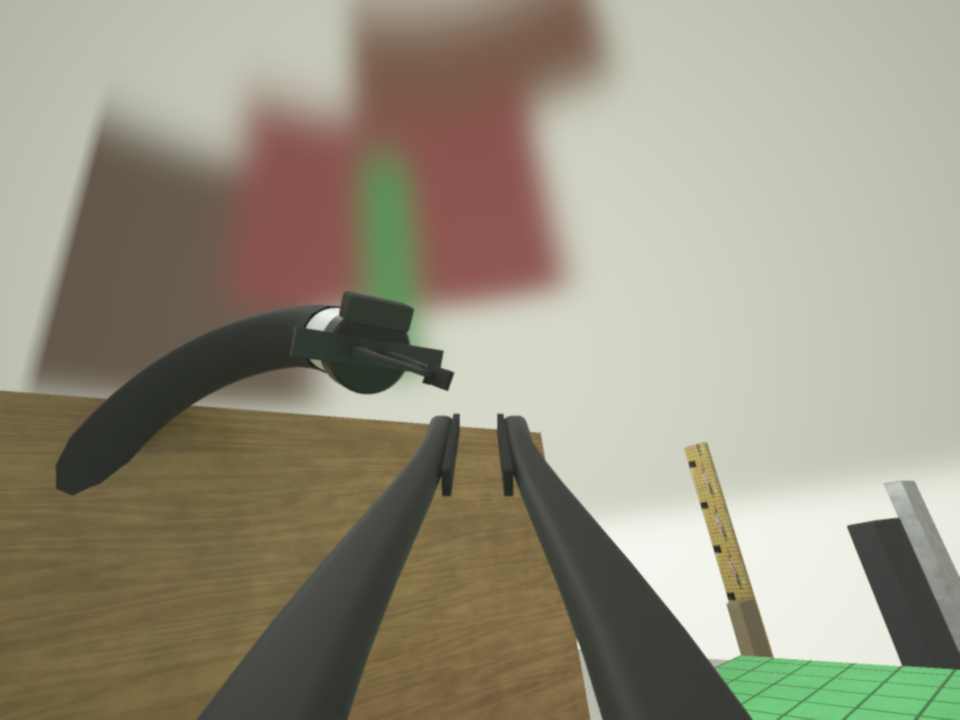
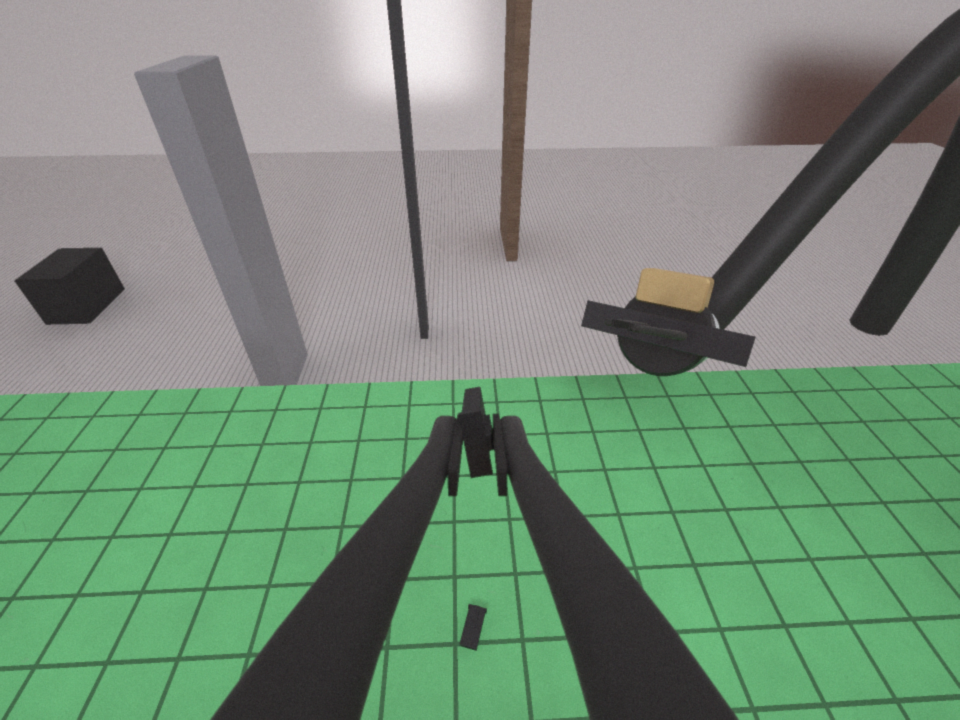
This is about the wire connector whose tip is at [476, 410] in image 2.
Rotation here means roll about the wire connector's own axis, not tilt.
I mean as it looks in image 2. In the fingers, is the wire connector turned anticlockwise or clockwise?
anticlockwise

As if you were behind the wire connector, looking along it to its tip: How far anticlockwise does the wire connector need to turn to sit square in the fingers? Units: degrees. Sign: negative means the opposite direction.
-10

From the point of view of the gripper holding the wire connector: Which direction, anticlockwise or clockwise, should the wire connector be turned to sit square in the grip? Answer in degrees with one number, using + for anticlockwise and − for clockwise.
-10

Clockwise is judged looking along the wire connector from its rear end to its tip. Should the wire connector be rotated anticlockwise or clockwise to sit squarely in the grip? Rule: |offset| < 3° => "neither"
clockwise
